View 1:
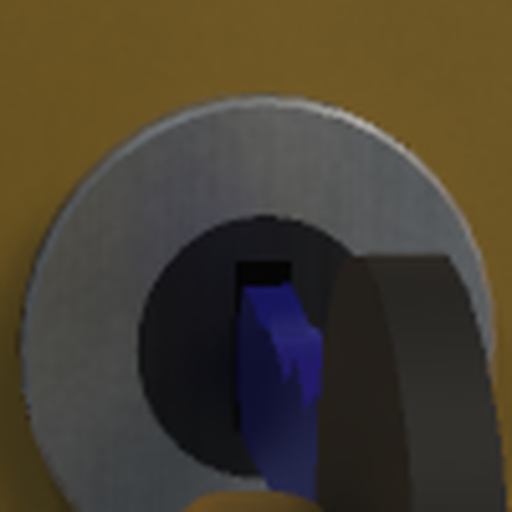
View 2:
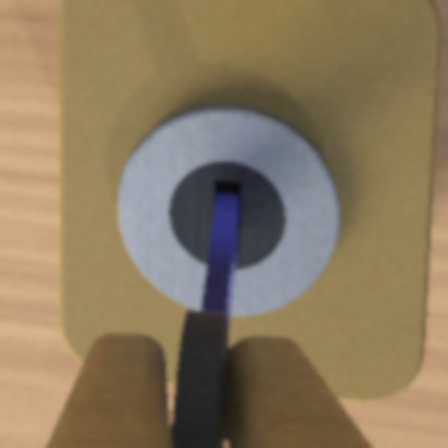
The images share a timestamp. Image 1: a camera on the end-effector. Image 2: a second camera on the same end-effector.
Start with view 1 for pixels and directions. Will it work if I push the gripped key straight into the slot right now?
Yes. It's lined up and straight, so push it straight in.
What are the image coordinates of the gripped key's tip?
(260,349)
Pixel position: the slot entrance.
(262,345)
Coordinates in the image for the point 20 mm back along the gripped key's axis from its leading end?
(311,428)
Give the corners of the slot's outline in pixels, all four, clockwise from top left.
(234,262), (291,261), (290,430), (232,431)
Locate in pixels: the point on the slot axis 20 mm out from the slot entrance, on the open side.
(315,425)
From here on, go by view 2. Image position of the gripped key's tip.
(228,215)
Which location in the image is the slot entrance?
(227,215)
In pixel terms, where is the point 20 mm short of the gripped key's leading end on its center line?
(218,303)
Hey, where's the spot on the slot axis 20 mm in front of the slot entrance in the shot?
(215,302)
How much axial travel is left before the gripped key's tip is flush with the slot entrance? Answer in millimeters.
0.2 mm
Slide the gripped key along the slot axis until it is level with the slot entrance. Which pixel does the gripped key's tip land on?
(228,215)
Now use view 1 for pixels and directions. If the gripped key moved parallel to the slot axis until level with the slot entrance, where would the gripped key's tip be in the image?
(259,348)
